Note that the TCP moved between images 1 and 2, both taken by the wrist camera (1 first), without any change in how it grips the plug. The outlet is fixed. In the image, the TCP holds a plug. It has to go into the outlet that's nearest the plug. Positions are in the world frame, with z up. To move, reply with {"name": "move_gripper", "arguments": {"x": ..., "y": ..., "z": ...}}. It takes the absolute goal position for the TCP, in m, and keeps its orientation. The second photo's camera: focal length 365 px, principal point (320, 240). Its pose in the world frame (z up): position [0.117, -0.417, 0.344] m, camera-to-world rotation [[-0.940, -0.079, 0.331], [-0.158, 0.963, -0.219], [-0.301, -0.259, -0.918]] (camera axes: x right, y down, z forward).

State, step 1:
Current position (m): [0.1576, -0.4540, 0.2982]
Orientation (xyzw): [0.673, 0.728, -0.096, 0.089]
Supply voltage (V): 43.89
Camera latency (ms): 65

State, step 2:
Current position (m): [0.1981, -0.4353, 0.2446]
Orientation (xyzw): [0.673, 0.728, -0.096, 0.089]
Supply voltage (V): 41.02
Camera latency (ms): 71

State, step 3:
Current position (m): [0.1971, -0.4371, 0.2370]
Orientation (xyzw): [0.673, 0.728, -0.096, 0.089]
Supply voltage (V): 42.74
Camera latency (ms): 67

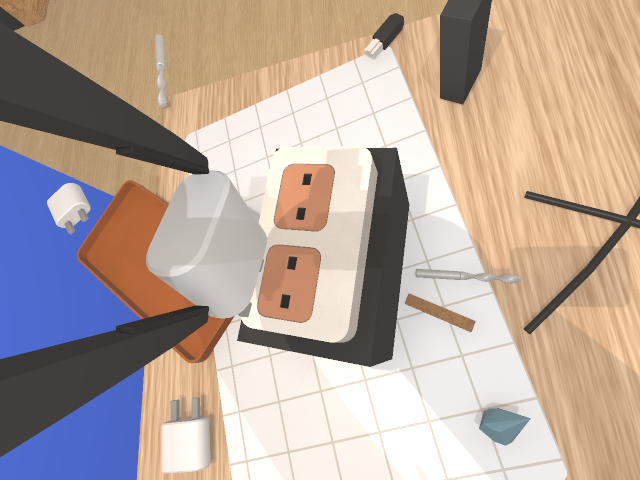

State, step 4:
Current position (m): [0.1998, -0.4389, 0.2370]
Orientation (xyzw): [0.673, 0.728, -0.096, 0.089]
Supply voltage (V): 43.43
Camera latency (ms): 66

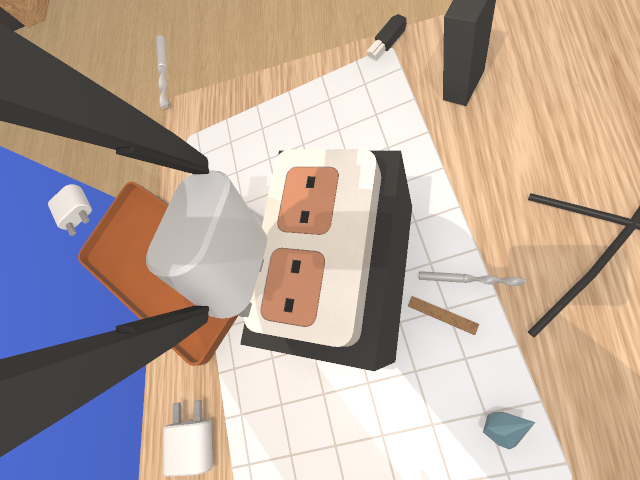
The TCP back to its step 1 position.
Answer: {"name": "move_gripper", "arguments": {"x": 0.1576, "y": -0.4540, "z": 0.2982}}
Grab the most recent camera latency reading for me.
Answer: 66 ms
